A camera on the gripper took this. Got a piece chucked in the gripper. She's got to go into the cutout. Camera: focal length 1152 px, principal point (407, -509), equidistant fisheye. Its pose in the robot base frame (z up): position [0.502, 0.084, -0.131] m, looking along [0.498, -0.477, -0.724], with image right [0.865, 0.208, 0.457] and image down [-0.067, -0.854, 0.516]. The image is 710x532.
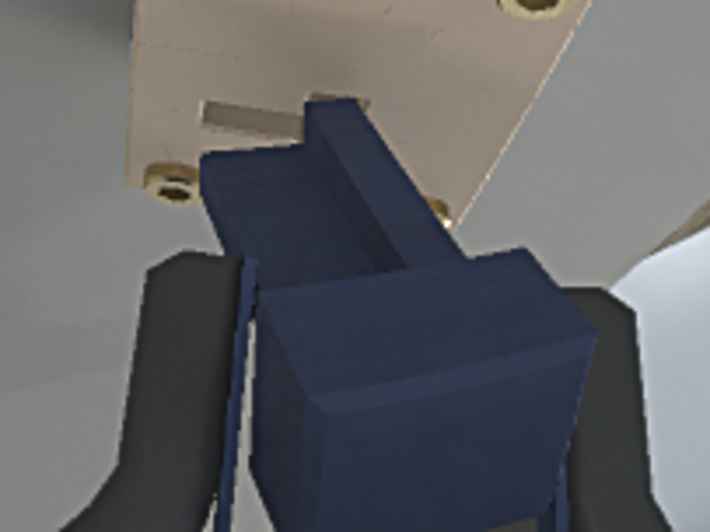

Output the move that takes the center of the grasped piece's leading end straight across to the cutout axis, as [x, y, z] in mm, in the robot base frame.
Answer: [0.0, -2.2, 0.0]
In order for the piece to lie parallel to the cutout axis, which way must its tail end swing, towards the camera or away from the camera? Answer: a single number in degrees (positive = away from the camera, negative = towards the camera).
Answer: 28
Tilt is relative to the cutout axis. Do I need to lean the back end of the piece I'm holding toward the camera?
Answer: No.
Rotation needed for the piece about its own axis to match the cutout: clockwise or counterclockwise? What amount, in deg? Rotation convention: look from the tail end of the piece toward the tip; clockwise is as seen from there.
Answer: Clockwise, 1°
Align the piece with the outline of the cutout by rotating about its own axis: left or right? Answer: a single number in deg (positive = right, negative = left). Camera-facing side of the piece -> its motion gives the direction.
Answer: 1
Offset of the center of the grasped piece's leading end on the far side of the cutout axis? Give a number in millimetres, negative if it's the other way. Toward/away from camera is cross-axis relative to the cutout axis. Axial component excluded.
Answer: -2.2
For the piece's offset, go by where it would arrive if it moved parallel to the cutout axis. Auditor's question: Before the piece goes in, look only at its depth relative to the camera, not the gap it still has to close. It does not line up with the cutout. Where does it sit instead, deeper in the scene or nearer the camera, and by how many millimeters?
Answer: Nearer the camera, 2.2 mm
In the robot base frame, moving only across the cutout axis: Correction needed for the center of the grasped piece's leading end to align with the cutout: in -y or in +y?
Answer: -y
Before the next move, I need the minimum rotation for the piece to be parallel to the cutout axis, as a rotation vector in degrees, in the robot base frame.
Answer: [25, -18, 14]
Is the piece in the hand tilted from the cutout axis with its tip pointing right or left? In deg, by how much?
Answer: Left, 19°
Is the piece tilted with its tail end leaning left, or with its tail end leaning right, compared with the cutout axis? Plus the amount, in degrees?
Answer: Right, 19°
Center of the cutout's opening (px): (277, 126)
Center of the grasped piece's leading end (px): (275, 166)
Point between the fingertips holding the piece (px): (397, 284)
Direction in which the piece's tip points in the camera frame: [-0.37, -0.05, 0.93]
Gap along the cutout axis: 5.5 mm
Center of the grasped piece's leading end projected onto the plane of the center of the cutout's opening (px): (280, 115)
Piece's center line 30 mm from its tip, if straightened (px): (245, 481)
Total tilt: 34°
